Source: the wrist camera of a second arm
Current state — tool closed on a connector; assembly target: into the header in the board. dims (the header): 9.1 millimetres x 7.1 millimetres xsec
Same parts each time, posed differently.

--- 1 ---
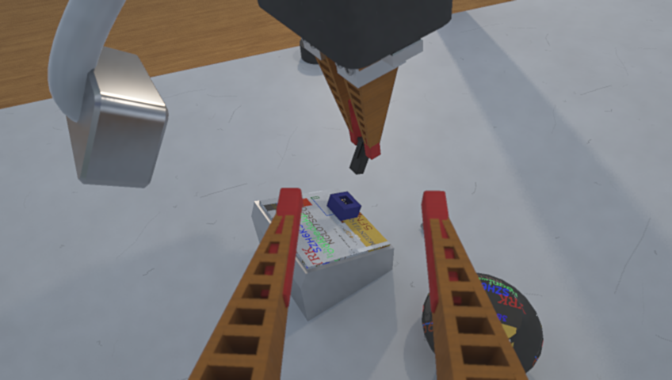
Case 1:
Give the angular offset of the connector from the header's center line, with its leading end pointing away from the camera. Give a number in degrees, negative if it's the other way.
0
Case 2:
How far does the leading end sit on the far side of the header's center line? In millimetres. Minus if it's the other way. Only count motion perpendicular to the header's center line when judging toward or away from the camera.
0.0
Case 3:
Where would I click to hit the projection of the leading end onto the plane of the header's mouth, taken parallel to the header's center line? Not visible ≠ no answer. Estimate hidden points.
[346, 199]
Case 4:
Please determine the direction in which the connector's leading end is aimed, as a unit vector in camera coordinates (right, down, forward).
[-0.27, 0.80, 0.53]

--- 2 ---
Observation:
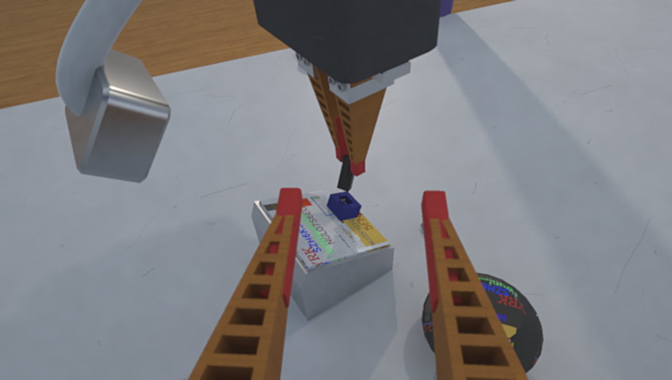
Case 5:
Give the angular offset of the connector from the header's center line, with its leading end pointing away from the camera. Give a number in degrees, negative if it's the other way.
-5
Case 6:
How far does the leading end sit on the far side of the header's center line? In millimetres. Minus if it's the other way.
1.4
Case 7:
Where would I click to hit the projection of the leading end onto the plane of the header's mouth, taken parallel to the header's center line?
[341, 197]
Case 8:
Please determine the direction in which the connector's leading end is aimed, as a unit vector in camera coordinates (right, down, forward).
[-0.19, 0.87, 0.46]

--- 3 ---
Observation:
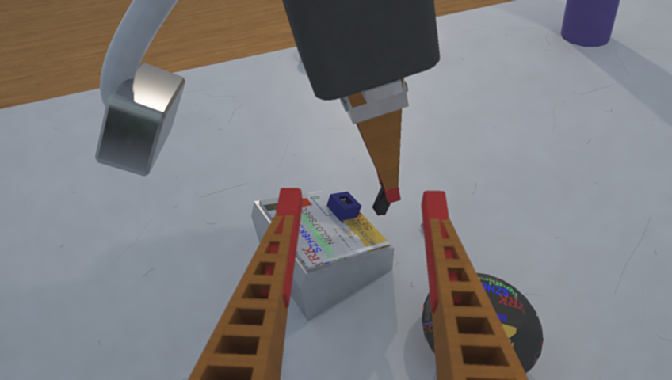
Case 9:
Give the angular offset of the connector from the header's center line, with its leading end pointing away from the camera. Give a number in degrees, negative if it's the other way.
2
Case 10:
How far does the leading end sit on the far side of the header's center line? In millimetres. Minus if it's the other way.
-8.0
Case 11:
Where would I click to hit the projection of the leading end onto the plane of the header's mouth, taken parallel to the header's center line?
[375, 218]
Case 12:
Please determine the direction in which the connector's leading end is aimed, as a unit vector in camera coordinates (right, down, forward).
[-0.29, 0.78, 0.56]

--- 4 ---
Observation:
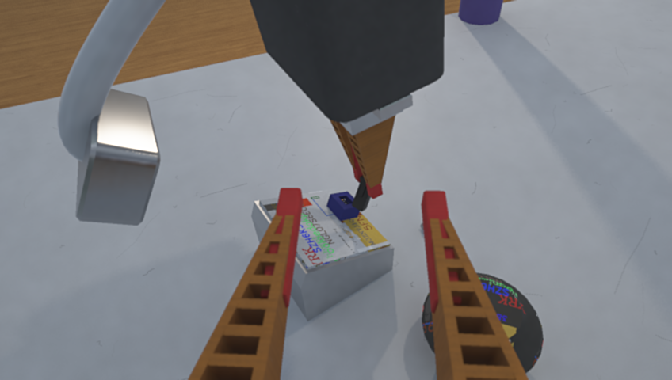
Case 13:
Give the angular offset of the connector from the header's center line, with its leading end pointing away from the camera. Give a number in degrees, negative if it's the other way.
0
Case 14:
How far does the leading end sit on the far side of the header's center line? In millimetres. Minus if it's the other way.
-8.1
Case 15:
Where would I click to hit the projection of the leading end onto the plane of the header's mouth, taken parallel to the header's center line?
[357, 211]
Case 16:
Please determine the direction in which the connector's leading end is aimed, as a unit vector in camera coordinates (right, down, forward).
[-0.27, 0.80, 0.53]
